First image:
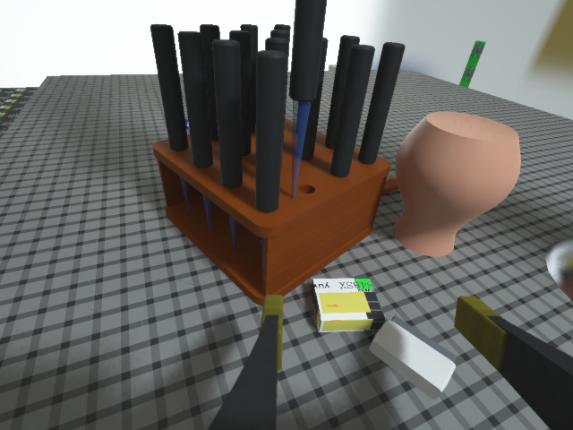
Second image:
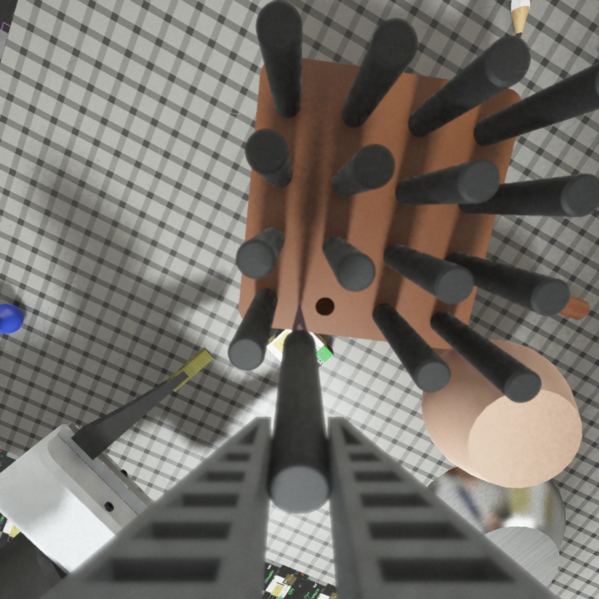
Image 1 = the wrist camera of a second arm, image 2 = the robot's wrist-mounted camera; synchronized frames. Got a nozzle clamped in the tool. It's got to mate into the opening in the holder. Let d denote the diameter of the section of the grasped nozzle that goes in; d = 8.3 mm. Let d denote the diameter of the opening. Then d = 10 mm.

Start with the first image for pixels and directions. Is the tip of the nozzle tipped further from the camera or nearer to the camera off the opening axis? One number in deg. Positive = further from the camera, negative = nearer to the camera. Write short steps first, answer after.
If it were straight, the nozzle would be seen about 58° from end-on
It's seen about 58° from end-on
Its back end leans 58 - 58 = 0°
=> 0
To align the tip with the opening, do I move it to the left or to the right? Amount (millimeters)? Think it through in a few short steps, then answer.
Tip at (292, 197), opening at (306, 189)
Gap along the axis ≈ 0.1 mm
Pushed straight in, it lands at (292, 197)
Its miss has a component of 12.8 px to the left
Scale that way ≈ 1.76 px/mm
Offset = 12.8 / 1.76 = 7.3 mm
=> Right, 7.3 mm
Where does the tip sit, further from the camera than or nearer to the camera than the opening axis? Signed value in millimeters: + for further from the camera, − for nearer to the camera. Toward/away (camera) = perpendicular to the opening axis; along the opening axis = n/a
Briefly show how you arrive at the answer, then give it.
The first image: tip at (292, 197), opening at (306, 189)
The second image: tip at (299, 306), opening at (325, 306)
Let g be the gap along the axis, d the offset away from the first image's camera, and s the offset to the right in the first image
s ≈ -7.3 mm
In the first image it looks -5.5 mm out along the axis: 0.86 g + 0.51 d + 0.01 s = -5.5
In the second image it looks -12.8 mm across the axis (right is positive): 0.95 d + 0.32 s = -12.8
Solving: g = 0.2 mm, d = -11.0 mm
=> -11.0
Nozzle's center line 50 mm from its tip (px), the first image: (301, 105)
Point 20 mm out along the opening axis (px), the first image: (310, 157)
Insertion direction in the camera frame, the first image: [-0.07, 0.81, 0.59]
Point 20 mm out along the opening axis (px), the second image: (328, 318)
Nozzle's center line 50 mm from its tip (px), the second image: (299, 341)
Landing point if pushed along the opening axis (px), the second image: (299, 306)
